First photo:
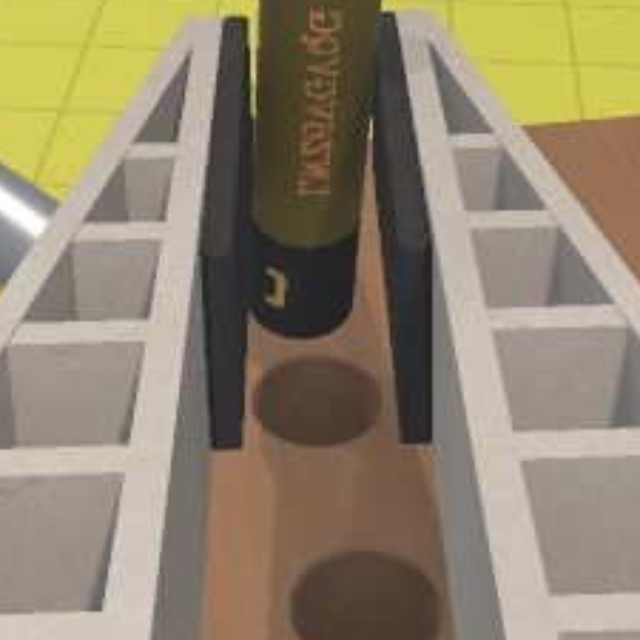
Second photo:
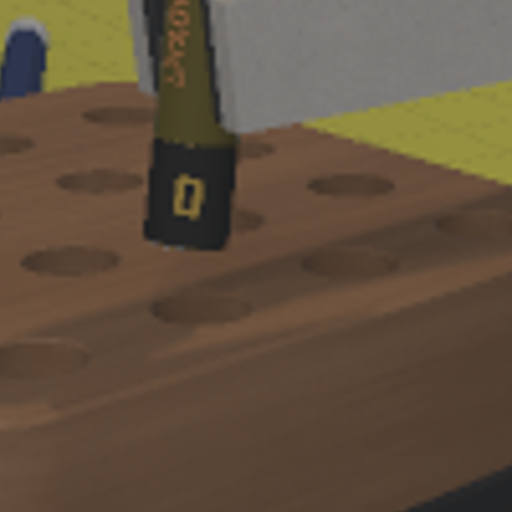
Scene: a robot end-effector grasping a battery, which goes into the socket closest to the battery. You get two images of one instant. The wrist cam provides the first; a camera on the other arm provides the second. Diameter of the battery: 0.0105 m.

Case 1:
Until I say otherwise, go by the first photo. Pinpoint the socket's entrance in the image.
(317, 398)

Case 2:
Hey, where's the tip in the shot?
(299, 300)

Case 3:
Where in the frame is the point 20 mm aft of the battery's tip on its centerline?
(309, 152)

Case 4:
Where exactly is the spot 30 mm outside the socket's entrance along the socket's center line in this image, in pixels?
(319, 143)

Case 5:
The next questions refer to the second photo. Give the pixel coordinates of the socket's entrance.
(202, 307)

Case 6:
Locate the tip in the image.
(185, 243)

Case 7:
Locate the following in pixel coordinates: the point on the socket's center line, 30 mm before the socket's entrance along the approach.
(195, 75)

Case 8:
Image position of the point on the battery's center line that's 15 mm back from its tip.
(197, 123)

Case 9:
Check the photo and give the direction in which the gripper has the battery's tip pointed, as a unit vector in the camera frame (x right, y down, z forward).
[-0.15, 0.95, 0.27]

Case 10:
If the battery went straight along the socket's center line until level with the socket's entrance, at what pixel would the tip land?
(187, 316)

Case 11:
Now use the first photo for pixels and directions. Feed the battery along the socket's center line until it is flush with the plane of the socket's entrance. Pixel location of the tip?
(299, 376)

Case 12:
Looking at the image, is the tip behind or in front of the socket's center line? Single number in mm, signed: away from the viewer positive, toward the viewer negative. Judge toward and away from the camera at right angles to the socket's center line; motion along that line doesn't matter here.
3

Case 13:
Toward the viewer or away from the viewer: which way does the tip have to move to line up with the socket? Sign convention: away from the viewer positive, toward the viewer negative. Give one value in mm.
-3

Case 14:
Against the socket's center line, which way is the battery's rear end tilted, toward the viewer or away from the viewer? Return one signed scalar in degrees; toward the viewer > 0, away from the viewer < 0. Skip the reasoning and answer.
10

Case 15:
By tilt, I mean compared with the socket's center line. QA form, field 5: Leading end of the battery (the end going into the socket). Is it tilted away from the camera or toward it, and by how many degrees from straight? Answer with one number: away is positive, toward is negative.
10°

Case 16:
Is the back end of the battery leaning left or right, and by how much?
Right, 3°

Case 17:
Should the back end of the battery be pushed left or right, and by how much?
Left, 3°
